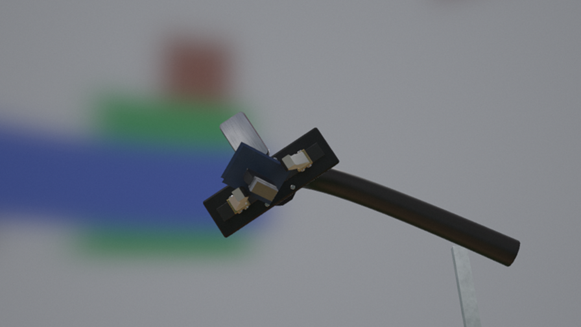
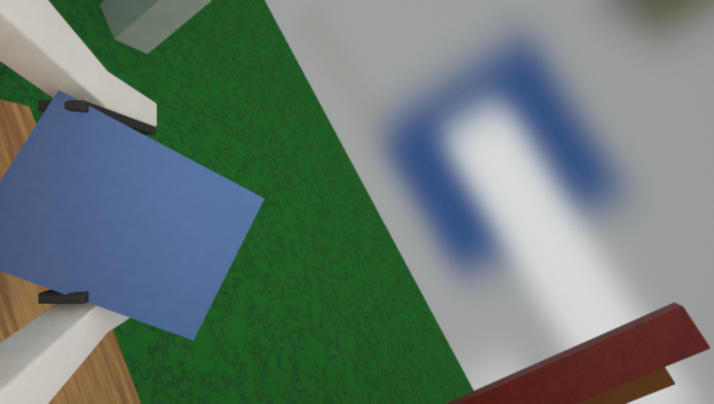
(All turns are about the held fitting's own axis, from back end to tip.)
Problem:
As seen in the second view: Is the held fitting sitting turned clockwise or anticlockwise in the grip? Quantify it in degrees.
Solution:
clockwise, 27°
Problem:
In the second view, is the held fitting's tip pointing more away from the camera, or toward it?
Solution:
away
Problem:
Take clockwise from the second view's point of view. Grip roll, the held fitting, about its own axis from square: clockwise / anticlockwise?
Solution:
clockwise
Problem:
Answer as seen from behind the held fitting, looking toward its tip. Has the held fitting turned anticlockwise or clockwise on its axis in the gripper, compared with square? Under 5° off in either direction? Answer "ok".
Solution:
clockwise
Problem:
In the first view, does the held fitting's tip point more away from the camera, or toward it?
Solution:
toward
